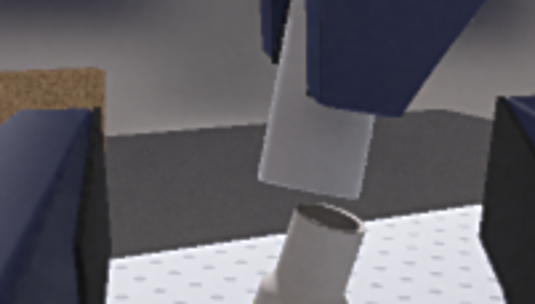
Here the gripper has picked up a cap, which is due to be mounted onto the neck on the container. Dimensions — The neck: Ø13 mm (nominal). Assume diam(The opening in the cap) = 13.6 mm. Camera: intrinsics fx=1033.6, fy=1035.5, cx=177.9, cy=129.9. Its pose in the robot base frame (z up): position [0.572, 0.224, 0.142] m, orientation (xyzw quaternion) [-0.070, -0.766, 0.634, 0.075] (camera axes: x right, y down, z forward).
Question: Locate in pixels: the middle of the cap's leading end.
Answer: (307, 188)
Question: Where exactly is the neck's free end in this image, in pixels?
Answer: (331, 217)
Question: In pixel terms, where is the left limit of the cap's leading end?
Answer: (257, 179)
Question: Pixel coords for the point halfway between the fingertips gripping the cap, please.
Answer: (325, 85)
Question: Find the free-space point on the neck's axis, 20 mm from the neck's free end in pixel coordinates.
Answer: (367, 110)
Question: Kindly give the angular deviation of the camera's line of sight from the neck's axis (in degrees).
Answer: 72.5
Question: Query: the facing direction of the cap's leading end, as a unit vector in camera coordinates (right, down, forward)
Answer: [-0.18, 0.98, 0.01]
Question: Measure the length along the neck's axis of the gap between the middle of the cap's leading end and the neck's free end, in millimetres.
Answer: 4
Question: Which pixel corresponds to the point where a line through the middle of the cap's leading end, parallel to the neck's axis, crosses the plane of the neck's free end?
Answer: (301, 208)
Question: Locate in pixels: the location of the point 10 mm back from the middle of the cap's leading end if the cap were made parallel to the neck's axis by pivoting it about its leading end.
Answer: (325, 135)
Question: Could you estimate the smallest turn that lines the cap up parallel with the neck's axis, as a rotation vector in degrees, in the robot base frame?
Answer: [-15, -2, -3]
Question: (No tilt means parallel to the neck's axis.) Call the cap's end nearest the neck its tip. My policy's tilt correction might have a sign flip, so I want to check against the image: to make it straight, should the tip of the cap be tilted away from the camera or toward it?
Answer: The tip should be tilted away from the camera.
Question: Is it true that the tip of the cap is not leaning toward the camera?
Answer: No
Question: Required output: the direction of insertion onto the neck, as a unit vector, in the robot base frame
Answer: [0.22, -0.14, -0.97]
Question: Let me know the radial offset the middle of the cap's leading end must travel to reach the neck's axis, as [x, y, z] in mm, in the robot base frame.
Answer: [-5.0, 1.6, -1.4]
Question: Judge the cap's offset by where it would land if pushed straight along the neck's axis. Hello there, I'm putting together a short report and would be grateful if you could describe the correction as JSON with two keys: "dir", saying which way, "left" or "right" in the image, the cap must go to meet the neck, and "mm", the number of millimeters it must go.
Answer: {"dir": "right", "mm": 5}
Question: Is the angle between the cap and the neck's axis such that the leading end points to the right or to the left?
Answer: right
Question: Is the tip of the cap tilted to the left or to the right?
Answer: The tip is tilted to the right.
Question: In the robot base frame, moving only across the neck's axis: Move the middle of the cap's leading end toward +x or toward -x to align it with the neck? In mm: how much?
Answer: 5 mm -x
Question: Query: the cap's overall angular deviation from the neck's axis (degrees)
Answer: 15.6
